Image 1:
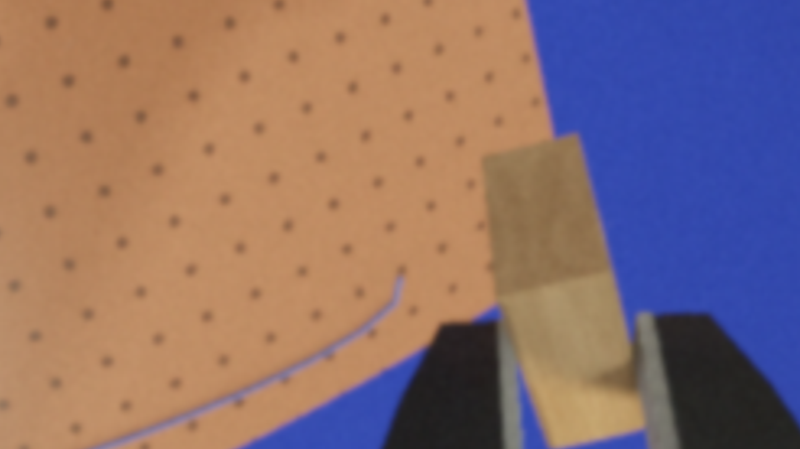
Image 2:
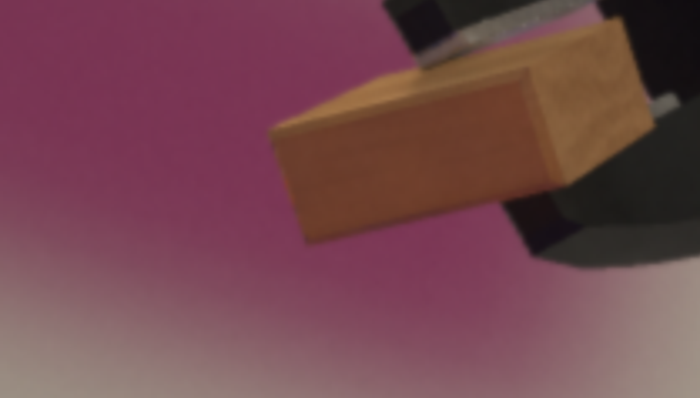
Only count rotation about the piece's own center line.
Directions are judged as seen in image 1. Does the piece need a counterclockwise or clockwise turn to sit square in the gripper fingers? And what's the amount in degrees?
15 degrees clockwise
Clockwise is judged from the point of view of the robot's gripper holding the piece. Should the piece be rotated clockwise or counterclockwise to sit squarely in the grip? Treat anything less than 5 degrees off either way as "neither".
Clockwise
